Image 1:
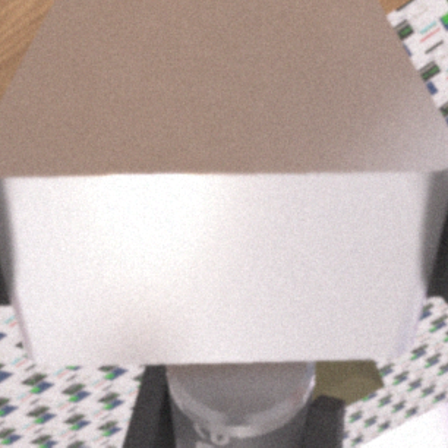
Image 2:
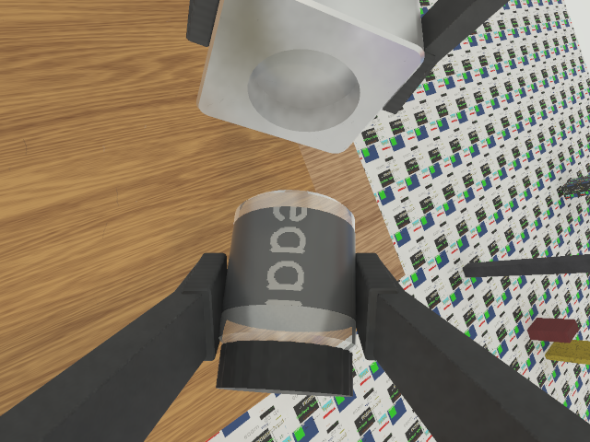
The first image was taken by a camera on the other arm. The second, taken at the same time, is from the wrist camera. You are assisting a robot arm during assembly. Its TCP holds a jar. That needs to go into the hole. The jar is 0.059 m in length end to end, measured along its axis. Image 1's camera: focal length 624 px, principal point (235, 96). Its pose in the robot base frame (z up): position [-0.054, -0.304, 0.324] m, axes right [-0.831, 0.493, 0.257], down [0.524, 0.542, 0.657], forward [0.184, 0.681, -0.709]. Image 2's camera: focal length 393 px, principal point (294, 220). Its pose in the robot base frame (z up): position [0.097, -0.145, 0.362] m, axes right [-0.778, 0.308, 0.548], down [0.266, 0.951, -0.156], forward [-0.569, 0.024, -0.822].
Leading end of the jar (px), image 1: (240, 349)
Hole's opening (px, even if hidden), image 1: (234, 218)
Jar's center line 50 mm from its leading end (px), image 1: (242, 444)
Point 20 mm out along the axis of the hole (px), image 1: (233, 277)
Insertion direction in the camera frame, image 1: [0.01, -0.85, -0.53]
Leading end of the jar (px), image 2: (295, 216)
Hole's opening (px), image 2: (303, 95)
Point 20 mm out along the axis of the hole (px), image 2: (300, 134)
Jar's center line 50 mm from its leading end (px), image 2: (286, 362)
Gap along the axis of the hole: 5.37 cm
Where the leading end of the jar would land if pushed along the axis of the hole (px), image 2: (304, 103)
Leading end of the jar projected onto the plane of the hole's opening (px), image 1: (242, 207)
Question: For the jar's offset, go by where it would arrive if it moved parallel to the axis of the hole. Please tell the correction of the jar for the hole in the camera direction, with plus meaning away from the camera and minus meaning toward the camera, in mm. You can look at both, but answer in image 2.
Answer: -4.2 mm
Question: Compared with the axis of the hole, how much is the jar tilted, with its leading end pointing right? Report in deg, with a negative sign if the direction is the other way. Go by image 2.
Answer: -1
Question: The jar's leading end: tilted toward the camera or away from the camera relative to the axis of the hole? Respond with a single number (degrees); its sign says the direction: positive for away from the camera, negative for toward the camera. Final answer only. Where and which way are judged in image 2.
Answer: -1
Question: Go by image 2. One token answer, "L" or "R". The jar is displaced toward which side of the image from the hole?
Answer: R
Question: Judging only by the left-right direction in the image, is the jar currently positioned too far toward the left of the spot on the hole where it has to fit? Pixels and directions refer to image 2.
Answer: No
